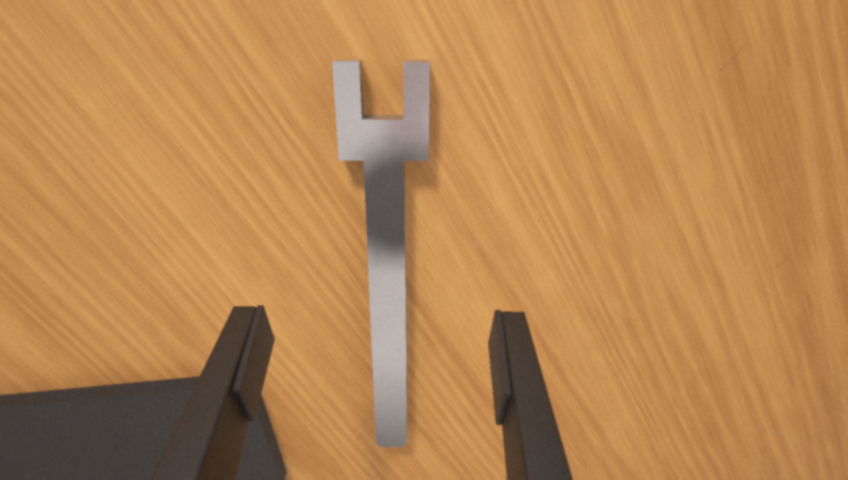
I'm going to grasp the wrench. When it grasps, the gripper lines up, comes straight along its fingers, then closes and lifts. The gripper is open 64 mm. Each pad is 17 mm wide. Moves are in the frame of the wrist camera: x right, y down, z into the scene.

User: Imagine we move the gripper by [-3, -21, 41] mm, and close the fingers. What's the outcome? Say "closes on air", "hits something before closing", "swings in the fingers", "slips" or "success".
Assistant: success

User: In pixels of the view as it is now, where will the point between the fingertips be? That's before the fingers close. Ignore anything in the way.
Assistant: [382, 249]
